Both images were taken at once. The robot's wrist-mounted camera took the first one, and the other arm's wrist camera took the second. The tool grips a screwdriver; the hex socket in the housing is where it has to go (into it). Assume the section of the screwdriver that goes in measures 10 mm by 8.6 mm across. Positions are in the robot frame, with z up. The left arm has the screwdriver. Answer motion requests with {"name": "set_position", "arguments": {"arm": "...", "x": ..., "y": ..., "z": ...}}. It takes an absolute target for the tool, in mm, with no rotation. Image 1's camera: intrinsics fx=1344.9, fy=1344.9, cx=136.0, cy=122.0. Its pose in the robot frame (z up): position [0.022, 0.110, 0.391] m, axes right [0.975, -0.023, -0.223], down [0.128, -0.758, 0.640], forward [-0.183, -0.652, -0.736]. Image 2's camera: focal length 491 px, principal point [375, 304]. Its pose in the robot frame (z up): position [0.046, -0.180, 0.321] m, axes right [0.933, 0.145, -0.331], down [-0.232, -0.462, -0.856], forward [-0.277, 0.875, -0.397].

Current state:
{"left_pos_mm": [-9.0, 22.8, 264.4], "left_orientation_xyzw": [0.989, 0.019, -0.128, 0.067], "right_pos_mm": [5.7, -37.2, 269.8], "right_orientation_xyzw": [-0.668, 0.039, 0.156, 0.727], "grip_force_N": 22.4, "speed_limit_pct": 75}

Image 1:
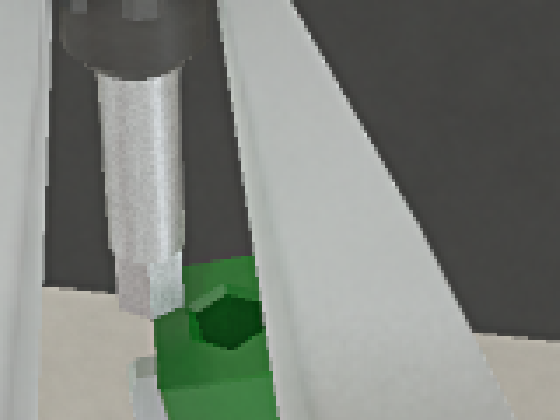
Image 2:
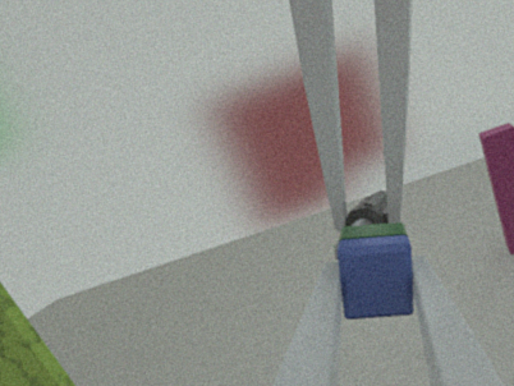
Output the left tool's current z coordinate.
264.4
